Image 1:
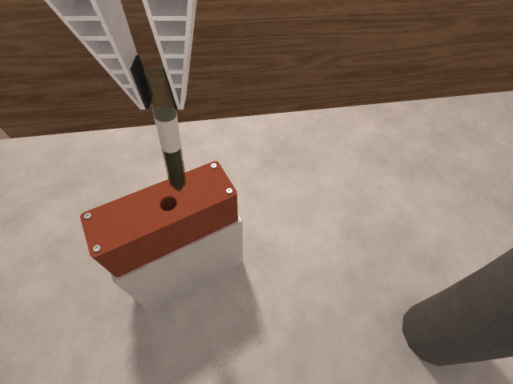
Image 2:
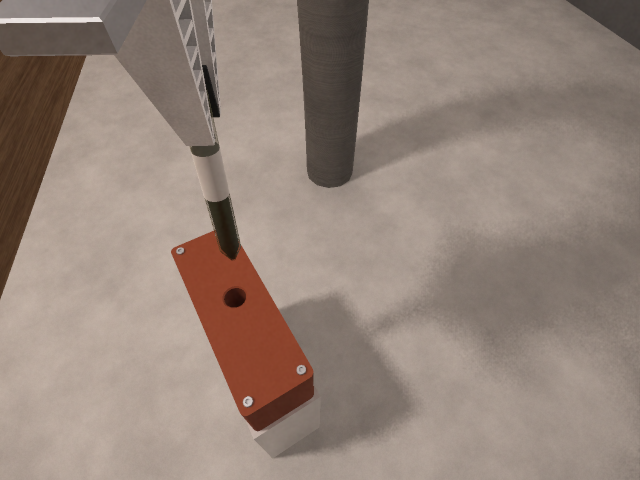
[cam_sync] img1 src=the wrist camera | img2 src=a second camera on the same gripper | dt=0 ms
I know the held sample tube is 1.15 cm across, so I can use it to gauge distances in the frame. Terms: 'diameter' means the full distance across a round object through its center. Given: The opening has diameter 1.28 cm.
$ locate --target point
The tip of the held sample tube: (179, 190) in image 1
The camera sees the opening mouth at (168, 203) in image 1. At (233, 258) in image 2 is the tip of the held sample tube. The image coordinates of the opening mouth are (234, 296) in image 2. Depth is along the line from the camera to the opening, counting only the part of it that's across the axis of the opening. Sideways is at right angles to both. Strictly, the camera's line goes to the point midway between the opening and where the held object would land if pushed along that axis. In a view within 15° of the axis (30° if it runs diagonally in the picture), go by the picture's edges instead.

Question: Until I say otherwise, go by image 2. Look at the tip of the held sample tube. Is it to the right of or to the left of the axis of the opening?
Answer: right
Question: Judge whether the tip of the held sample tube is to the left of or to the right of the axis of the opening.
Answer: right
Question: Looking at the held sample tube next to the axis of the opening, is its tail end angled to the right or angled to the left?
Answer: right
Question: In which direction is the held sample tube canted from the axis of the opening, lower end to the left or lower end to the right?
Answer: left
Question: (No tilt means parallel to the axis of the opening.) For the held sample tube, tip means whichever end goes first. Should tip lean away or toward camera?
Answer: away
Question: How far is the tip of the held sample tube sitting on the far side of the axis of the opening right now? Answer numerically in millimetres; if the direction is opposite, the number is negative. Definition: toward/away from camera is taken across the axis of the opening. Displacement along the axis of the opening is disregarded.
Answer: +11.2
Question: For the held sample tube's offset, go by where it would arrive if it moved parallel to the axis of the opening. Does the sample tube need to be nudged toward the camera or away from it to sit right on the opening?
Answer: Toward it
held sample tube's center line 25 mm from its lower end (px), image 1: (175, 169)
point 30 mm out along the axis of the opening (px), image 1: (158, 180)
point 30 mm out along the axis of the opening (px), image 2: (224, 270)
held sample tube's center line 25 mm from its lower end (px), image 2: (225, 227)
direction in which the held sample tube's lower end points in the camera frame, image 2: [-0.02, 0.66, 0.75]
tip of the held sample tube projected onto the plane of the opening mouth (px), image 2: (239, 277)
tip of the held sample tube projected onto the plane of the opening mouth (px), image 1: (184, 205)
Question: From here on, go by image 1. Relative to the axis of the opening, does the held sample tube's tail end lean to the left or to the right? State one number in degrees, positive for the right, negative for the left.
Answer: +4
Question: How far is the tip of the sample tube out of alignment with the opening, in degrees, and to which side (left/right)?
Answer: 4 degrees, left
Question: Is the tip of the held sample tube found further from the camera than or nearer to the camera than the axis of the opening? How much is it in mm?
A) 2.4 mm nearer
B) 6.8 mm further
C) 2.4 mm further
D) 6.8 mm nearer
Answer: D
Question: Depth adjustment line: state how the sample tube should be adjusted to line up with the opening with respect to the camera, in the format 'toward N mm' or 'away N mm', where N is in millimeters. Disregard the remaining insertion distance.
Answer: away 6.8 mm
